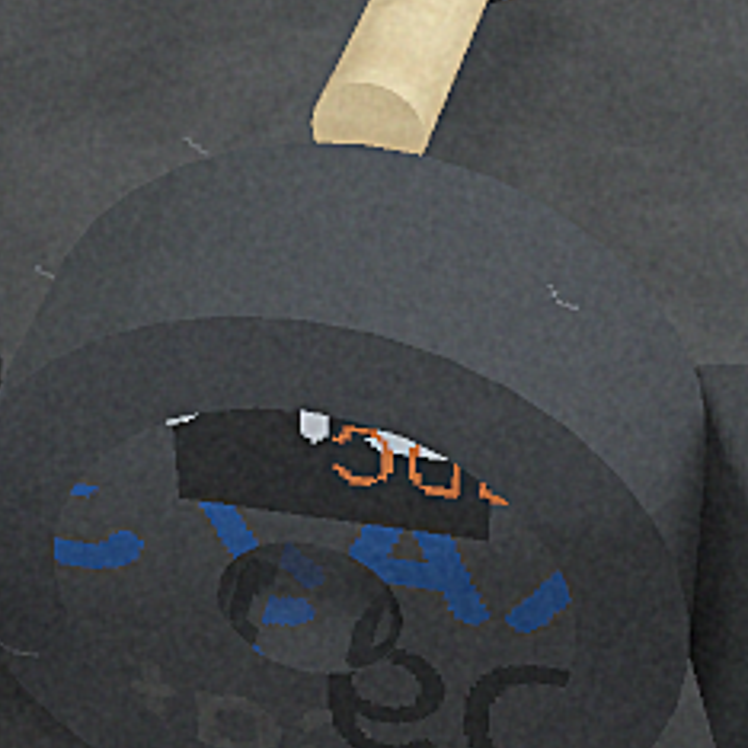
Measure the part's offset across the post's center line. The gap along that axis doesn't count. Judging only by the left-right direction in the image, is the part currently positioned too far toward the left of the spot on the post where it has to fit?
No
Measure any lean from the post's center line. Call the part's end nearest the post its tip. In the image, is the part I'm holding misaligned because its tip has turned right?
No
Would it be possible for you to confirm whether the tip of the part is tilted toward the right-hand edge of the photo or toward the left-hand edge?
It is tilted toward the left-hand edge.
